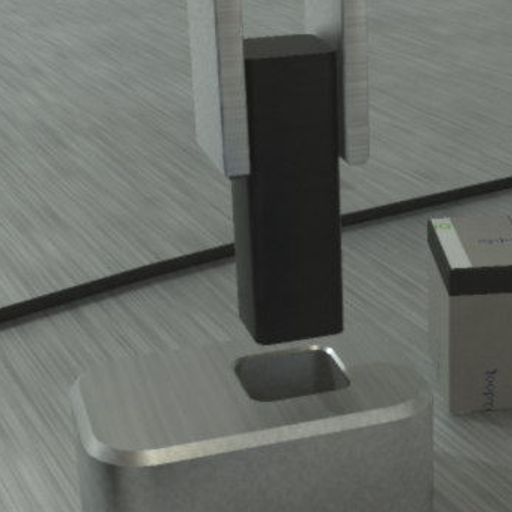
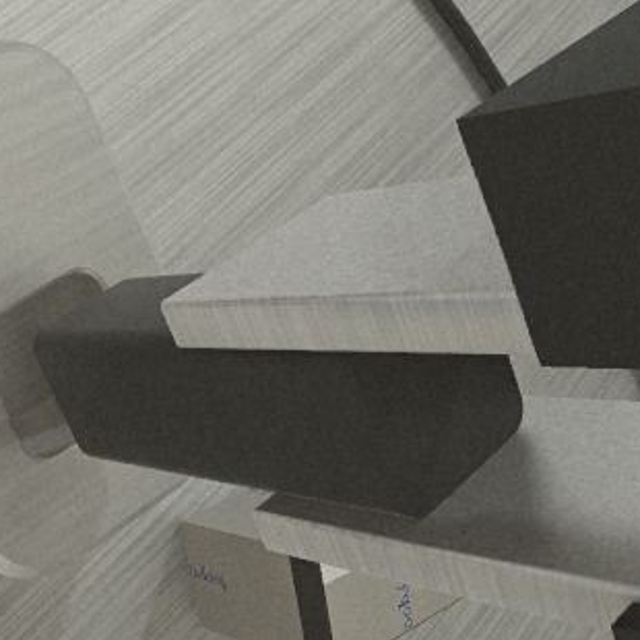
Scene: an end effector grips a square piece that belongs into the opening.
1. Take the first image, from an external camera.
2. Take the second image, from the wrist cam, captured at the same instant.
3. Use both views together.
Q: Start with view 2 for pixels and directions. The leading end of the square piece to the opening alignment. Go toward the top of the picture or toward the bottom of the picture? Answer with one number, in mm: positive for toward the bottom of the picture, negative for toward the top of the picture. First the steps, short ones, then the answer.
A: Tip at x=112, y=367, opening at x=65, y=365
Gap along the axis ≈ 9.6 mm
Pushed straight in, it lands at x=72, y=364
Its miss has a component of 0.6 px toward the top of the picture
Scale that way ≈ 8.26 px/mm
Offset = 0.6 / 8.26 = 0.1 mm
So: 0.1

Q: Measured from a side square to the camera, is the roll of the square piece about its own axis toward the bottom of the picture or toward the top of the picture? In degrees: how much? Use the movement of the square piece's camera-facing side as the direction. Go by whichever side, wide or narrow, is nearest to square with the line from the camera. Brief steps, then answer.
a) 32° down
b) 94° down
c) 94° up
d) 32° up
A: Across its tip, its midline runs from x=83, y=303 to x=141, y=428
Square to the camera, that would run from x=116, y=295 to x=108, y=438
So it's rolled about 32° toward the bottom of the picture
So: a

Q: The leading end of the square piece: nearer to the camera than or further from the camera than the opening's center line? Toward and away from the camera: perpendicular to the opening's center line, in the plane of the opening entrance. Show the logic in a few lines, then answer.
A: View 2: tip at x=112, y=367, opening at x=65, y=365
View 1: tip at x=290, y=322, opening at x=291, y=372
Let g be the gap along the axis, d the offset away from view 2's camera, and s the offset downward in view 2
s ≈ -0.1 mm
In view 2 it looks 5.4 mm out along the axis: 0.48 g + 0.88 d = 5.4
In view 1 it looks 9.0 mm out along the axis: 0.9 g + 0.42 d - 0.13 s = 9.0
Solving: g = 9.6 mm, d = 0.9 mm
So: Further
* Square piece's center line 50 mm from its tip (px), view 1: x=278, y=48
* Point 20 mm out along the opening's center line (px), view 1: x=287, y=270
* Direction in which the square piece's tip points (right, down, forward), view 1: [0.01, 0.94, 0.35]
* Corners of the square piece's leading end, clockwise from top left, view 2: x=26, y=338, x=137, y=271, x=192, y=393, x=87, y=465
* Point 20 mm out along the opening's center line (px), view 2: x=155, y=370
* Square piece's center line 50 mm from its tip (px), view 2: x=440, y=384
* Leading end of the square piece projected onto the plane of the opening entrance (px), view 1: x=292, y=370
